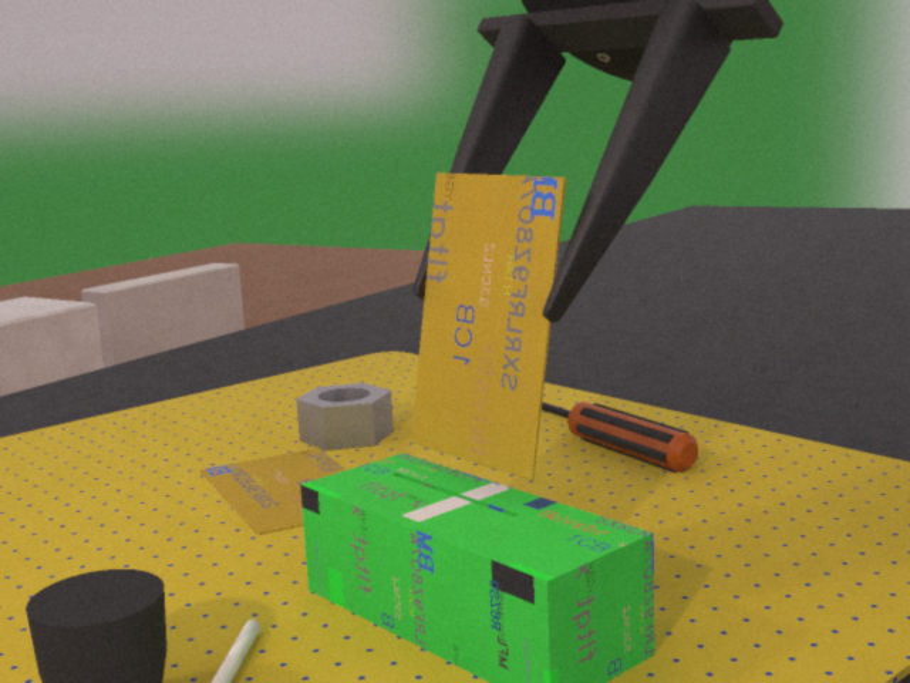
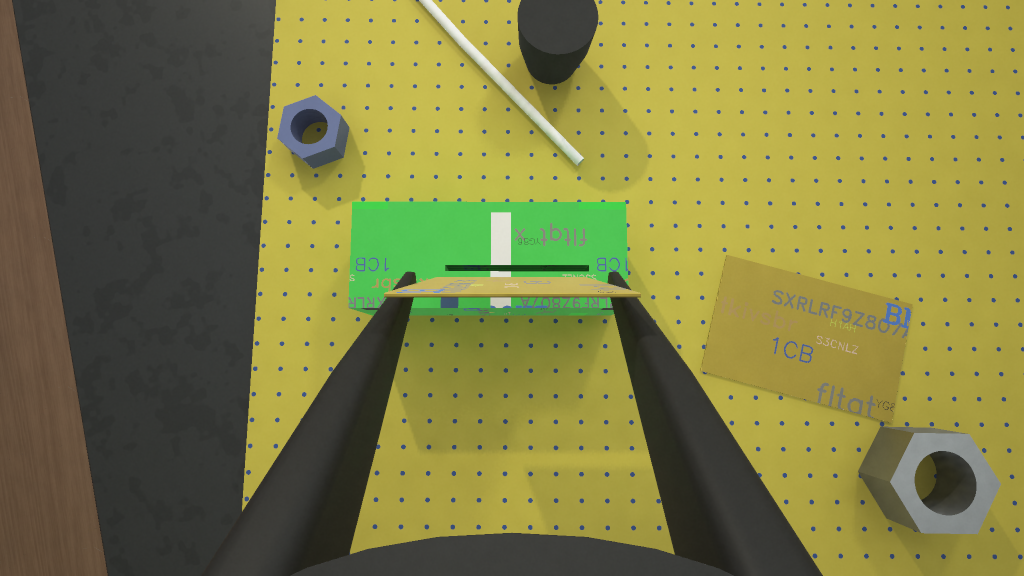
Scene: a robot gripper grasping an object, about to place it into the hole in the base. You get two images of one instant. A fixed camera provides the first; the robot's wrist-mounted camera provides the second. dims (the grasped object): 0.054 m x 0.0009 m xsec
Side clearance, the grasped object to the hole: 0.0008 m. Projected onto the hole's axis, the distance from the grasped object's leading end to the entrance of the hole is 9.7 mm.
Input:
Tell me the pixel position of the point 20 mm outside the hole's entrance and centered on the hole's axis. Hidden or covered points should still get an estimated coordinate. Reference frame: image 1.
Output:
(449, 430)
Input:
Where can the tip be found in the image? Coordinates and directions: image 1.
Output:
(468, 460)
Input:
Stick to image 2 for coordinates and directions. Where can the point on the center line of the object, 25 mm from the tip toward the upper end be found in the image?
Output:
(511, 281)
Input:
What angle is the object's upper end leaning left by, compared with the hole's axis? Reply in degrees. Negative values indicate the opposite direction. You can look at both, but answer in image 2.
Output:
0
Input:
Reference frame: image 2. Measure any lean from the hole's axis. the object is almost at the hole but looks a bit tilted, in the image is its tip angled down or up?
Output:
its tip is angled up.
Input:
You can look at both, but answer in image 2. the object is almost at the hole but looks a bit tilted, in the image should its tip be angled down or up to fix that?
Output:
its tip should be angled down.
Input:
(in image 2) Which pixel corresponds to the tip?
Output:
(511, 278)
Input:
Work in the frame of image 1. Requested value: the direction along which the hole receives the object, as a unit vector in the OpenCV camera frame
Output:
[0.04, 0.98, 0.21]
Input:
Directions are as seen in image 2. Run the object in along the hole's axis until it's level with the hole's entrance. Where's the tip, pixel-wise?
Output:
(511, 281)
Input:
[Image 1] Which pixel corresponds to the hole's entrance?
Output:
(452, 493)
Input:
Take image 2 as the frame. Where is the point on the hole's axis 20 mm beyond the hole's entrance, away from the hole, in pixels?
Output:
(518, 258)
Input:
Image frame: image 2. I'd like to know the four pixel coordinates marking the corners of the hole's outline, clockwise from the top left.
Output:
(445, 264), (589, 265), (589, 271), (445, 271)
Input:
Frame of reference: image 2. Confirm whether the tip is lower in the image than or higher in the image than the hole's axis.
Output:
lower
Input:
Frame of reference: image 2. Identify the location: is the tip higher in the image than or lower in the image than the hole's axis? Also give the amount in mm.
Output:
5 mm lower
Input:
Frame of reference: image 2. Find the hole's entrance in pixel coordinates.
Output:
(517, 268)
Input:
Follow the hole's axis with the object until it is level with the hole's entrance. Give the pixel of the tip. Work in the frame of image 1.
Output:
(470, 490)
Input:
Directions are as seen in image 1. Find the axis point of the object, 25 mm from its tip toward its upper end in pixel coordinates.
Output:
(477, 378)
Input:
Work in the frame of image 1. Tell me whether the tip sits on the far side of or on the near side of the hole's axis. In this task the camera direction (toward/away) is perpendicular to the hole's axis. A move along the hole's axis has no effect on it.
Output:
far side
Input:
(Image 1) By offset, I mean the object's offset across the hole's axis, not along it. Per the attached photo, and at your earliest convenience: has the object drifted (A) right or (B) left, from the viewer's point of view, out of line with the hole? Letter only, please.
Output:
A
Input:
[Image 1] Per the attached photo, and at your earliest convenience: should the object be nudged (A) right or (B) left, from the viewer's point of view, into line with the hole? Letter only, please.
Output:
B
